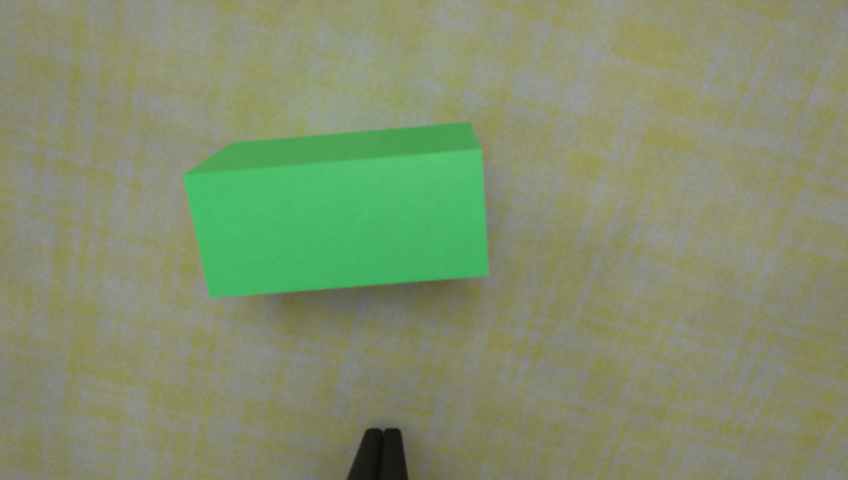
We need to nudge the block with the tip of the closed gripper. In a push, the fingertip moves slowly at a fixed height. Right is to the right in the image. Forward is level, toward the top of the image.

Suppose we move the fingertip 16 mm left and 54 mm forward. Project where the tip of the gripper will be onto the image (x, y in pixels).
(289, 194)

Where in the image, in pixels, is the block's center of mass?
(349, 203)

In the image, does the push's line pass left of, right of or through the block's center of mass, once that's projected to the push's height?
Left of it

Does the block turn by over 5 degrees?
Yes.

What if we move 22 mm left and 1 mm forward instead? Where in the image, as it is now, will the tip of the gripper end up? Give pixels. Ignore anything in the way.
(278, 438)
